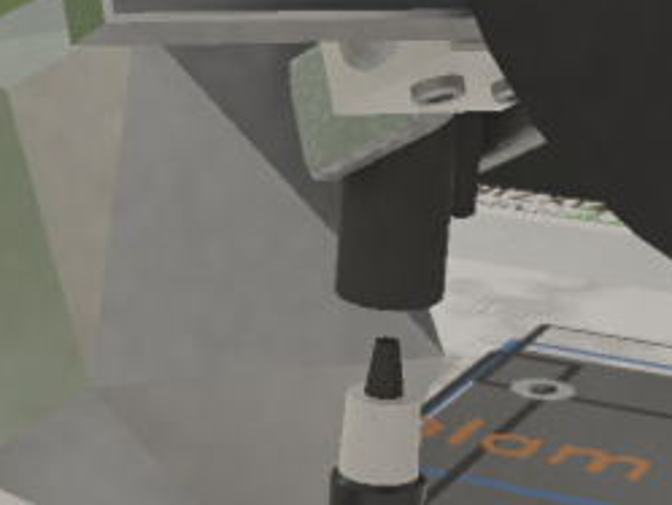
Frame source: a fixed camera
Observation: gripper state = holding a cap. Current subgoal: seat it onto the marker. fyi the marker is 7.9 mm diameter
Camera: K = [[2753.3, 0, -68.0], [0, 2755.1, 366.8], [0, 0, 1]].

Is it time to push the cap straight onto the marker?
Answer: Yes. It's lined up and straight, so guide it straight on.

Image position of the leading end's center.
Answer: (389, 295)

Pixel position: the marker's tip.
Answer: (387, 340)

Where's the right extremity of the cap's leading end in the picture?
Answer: (444, 299)

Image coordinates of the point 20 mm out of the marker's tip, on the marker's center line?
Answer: (401, 142)

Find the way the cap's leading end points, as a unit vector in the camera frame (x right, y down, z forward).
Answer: [-0.02, 0.95, 0.32]

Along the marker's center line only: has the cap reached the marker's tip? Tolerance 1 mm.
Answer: no

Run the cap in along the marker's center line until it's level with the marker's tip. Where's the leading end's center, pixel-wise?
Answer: (385, 340)
